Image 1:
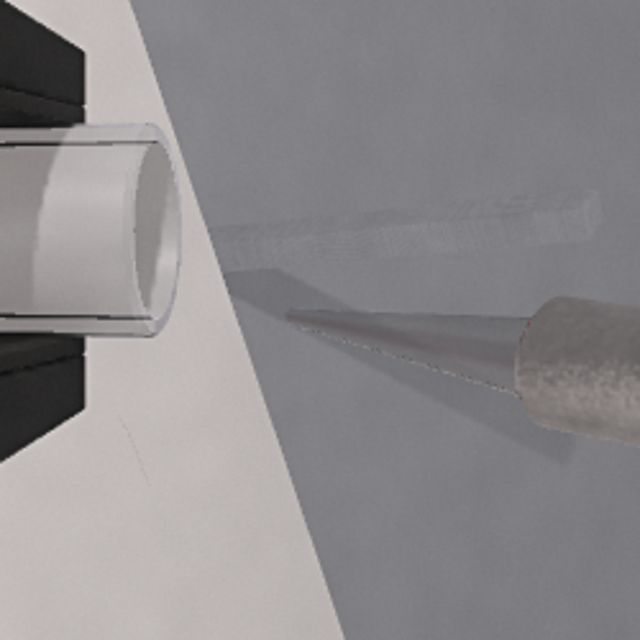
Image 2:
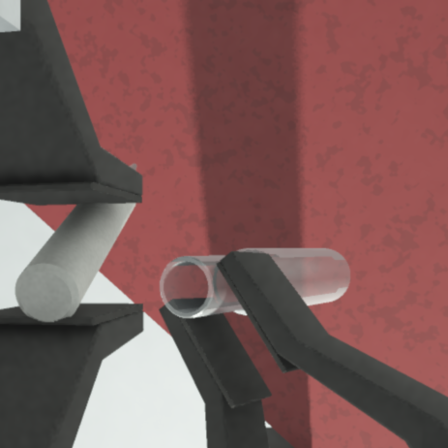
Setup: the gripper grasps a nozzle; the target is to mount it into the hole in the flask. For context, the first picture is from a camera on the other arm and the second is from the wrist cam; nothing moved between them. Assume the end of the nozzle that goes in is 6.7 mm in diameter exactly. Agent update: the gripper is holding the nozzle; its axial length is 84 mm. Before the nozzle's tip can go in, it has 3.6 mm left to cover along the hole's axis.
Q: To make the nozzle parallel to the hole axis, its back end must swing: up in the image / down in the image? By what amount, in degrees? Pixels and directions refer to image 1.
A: 6.4 degrees up
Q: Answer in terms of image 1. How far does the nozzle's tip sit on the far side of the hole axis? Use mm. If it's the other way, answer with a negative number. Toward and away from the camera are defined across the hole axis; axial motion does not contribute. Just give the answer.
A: 33
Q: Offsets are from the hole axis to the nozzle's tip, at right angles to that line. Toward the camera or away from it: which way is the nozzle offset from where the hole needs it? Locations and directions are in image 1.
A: Away
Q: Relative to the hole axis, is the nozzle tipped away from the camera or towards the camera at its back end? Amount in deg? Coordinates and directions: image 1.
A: 29.8 degrees towards
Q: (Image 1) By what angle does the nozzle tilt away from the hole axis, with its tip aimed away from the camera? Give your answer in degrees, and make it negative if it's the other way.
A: 29.8
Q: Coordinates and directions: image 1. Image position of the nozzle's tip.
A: (290, 316)
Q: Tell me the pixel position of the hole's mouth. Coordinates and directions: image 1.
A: (157, 230)
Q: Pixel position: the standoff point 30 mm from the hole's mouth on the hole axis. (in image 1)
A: (579, 230)
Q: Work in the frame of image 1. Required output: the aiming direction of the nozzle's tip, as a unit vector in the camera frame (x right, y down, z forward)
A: [-0.67, -0.10, 0.73]
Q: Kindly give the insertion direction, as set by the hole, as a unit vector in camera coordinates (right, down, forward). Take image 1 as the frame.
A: [-0.95, 0.00, 0.30]
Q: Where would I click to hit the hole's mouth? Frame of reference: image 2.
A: (185, 287)
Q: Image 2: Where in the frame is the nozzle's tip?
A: (134, 165)
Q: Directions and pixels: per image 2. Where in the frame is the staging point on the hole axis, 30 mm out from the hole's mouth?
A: (118, 292)
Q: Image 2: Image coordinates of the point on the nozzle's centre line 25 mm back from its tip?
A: (116, 192)
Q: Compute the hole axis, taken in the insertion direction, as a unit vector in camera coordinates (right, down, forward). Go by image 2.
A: [0.54, -0.01, 0.84]
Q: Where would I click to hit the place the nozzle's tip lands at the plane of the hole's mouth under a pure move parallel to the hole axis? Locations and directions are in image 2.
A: (141, 167)
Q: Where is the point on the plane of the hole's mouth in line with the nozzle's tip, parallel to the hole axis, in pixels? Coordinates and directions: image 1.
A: (249, 315)
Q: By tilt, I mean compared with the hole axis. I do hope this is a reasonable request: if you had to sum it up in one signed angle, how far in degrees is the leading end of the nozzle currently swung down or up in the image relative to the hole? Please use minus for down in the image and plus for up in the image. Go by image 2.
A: +18.8°
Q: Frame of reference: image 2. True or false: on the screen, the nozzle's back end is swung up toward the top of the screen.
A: False
